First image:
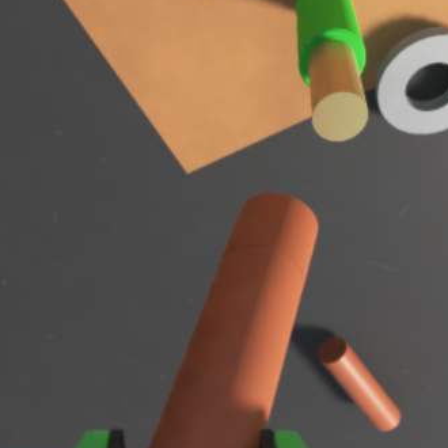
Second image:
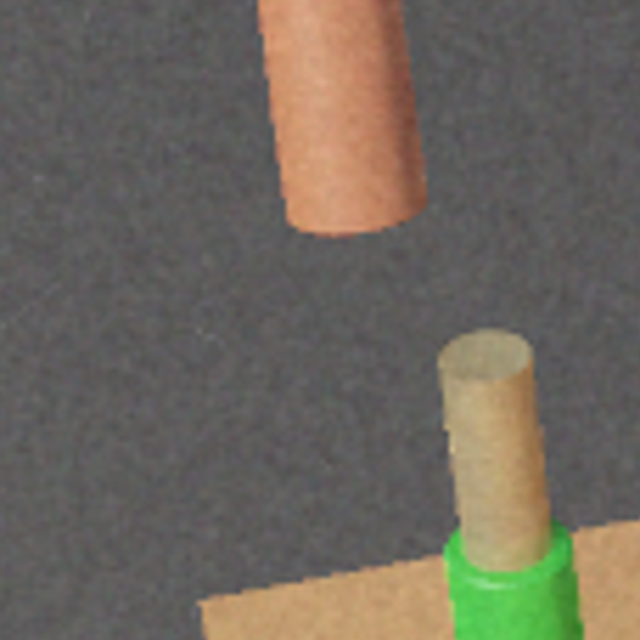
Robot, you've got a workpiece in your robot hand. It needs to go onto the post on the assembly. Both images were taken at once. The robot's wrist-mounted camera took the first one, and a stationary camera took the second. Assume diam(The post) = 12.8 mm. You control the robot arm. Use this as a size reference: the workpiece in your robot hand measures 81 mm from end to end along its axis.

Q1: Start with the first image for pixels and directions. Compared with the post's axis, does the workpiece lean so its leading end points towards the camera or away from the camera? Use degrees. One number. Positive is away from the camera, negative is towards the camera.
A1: -4

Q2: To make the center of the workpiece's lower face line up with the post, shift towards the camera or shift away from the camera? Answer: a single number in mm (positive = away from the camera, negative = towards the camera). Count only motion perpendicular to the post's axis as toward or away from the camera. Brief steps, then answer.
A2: The first image: leading end at [277, 222], post at [339, 117]
The second image: leading end at [358, 210], post at [484, 356]
Let g be the gap along the axis, d the offset away from the first image's camera, and s the offset to the right in the first image
s ≈ -16.0 mm
In the first image it looks 22.0 mm out along the axis: 0.48 g + 0.87 d + 0.11 s = 22.0
In the second image it looks 22.2 mm out along the axis: 0.83 g + 0.15 d - 0.53 s = 22.2
Solving: g = 12.9 mm, d = 20.2 mm
So: -20.2

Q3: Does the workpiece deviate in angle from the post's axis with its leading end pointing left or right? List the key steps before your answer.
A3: Leading end at [277, 222]
50 mm back along its center line: [220, 398]
If it were straight, that would be at [274, 395]
The difference has a component of 56.2 px left
At about 5.34 px/mm, that's 56.2 / 5.34 = 10.5 mm
Its rear end leans asin(10.5 / 50) = 12° that way, so its leading end points right
So: Right

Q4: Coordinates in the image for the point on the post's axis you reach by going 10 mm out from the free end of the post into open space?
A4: [343, 139]

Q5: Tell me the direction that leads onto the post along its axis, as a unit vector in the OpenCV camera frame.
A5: [0.13, -0.67, 0.73]

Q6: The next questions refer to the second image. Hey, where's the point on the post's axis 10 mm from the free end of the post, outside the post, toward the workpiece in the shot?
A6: [477, 295]

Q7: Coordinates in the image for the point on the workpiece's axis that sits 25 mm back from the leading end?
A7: [334, 38]

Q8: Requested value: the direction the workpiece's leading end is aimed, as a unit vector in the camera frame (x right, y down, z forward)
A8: [0.11, 0.93, 0.36]

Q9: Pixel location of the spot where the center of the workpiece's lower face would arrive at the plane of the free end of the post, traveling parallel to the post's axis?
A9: [369, 288]

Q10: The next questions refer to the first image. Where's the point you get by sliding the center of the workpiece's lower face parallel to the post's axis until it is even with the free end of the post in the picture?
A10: [278, 192]
